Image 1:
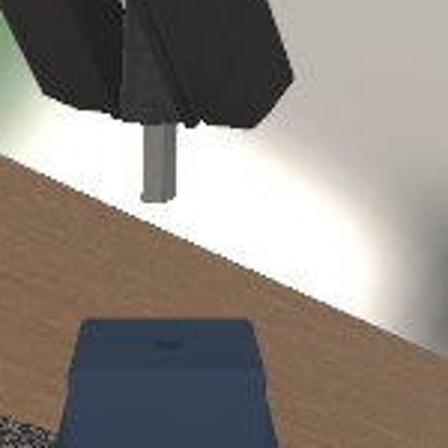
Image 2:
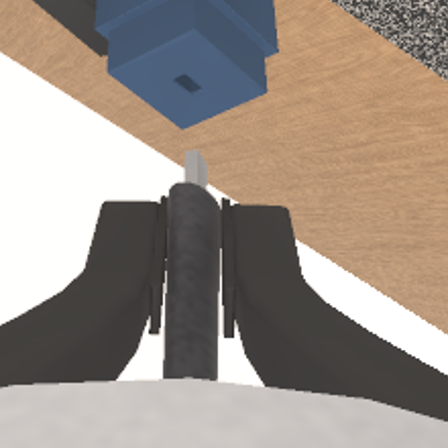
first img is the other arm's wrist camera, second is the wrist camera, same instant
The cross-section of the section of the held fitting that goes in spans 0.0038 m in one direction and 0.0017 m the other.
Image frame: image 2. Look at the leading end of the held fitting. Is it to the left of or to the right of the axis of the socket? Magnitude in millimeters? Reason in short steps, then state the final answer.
Tip at (196, 157), socket at (188, 84)
Gap along the axis ≈ 11.4 mm
Pushed straight in, it lands at (195, 85)
Its miss has a component of 7.6 px to the right
Scale that way ≈ 7.38 px/mm
Offset = 7.6 / 7.38 = 1.0 mm
Answer: right, 1.0 mm

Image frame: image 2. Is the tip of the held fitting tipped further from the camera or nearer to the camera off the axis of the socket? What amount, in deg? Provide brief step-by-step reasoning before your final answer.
If it were straight, the held fitting would be seen about 57° from end-on
It's seen about 57° from end-on
Its back end leans 57 - 57 = 0°
Answer: 0°

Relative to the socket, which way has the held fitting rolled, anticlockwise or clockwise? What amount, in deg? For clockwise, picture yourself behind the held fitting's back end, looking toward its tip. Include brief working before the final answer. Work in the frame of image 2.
Across its tip, its midline runs from (190, 158) to (202, 156)
Matched to the socket, that would run from (190, 160) to (201, 155)
So it's rolled about 18° clockwise
Answer: clockwise, 18°

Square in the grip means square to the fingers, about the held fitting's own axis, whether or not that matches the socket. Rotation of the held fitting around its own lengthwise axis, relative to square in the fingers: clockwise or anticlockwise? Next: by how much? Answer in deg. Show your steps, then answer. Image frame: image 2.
Across its tip, its midline runs from (190, 158) to (202, 156)
Square in the fingers, that would run from (189, 157) to (203, 158)
So it's rolled about 20° anticlockwise
Answer: anticlockwise, 20°
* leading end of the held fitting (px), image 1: (158, 200)
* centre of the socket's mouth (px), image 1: (166, 342)
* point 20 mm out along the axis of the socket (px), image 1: (167, 93)
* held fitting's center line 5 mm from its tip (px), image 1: (160, 138)
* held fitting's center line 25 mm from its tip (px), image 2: (191, 358)
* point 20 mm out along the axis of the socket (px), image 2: (188, 218)
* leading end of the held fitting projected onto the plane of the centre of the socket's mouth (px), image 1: (158, 339)
